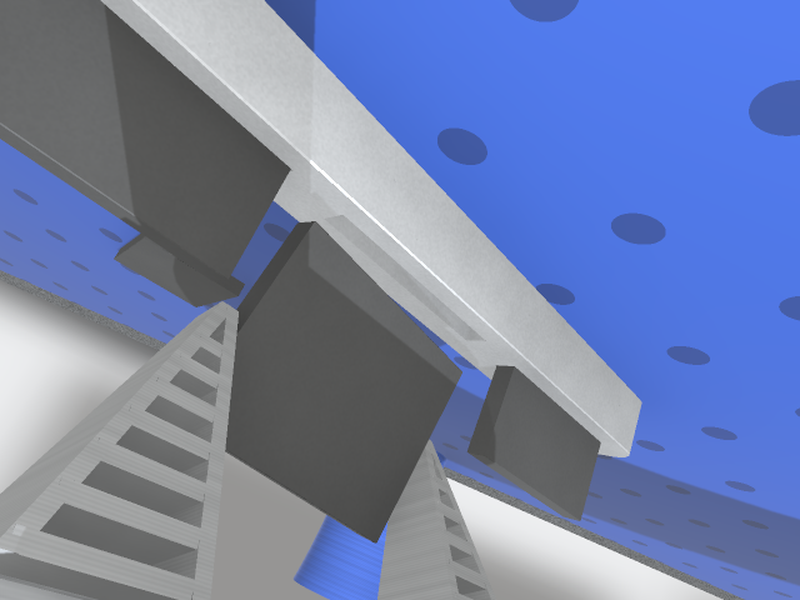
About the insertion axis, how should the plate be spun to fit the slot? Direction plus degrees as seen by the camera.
CCW 2°

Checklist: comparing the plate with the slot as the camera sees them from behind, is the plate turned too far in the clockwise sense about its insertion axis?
Yes

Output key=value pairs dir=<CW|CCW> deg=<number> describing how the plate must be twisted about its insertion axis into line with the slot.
dir=CCW deg=2

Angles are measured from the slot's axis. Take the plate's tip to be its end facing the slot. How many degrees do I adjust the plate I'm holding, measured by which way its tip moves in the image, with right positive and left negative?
-6°

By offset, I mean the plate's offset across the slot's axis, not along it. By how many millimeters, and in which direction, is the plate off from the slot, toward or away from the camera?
10.1 mm toward the camera

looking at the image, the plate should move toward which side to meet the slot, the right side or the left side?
the right side

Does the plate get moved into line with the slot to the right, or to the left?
right

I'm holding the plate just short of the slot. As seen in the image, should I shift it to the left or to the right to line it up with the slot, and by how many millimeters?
To the right, 3.2 mm
